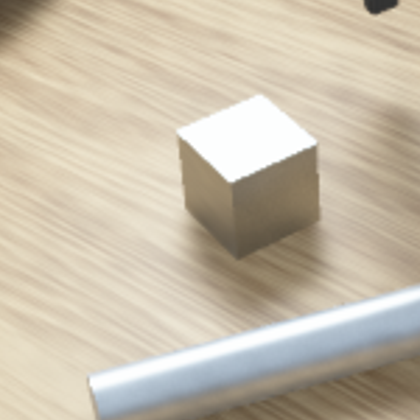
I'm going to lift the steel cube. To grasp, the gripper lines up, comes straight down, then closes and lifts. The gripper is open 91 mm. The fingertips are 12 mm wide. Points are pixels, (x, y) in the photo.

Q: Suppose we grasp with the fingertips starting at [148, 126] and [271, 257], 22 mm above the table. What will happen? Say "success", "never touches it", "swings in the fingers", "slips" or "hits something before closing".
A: success
